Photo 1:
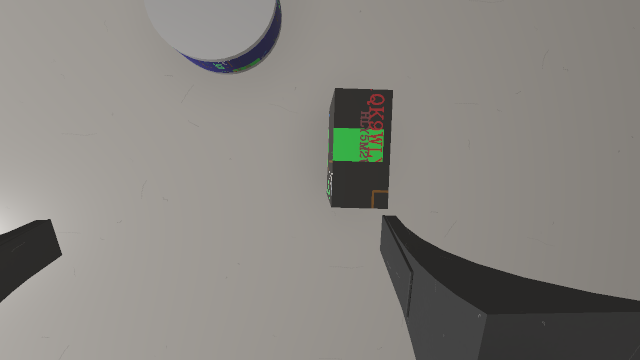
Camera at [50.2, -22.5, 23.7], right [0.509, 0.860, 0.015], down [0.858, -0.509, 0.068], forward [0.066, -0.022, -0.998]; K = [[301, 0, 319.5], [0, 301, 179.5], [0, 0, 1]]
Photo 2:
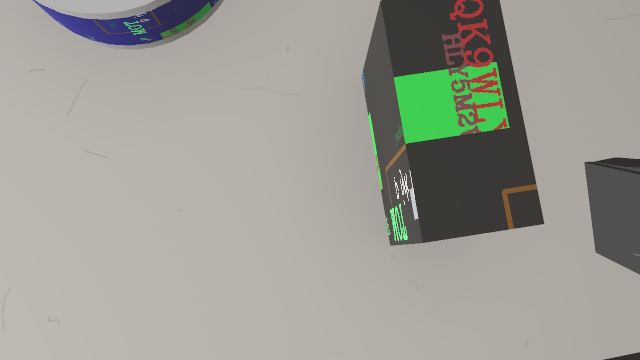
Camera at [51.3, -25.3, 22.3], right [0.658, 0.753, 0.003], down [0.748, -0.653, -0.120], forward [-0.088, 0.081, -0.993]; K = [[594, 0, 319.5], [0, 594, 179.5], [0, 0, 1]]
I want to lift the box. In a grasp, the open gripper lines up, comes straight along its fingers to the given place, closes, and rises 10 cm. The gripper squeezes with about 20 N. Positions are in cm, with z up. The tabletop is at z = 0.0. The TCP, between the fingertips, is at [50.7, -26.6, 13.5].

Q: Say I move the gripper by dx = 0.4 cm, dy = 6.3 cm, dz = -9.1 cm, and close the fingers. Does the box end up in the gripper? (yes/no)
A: yes

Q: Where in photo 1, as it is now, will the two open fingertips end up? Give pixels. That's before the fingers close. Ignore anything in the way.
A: [266, 155] and [438, 153]

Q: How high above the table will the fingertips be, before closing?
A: 4.4 cm

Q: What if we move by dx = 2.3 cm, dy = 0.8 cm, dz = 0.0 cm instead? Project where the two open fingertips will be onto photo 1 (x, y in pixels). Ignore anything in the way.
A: [115, 281] and [434, 276]

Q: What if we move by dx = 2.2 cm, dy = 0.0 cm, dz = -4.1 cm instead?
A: [156, 254] and [385, 251]

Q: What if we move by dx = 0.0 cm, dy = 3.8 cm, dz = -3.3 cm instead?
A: [192, 174] and [438, 172]
